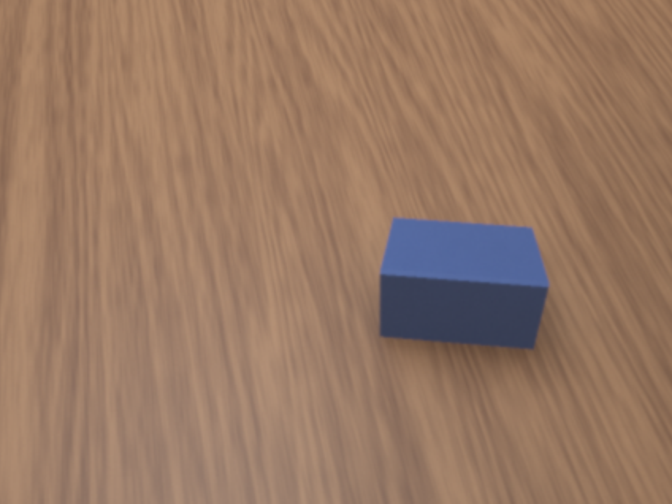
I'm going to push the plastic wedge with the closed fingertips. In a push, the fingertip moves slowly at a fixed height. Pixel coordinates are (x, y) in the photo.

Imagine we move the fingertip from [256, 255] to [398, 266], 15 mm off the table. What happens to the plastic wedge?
It slides along with almost no turn.
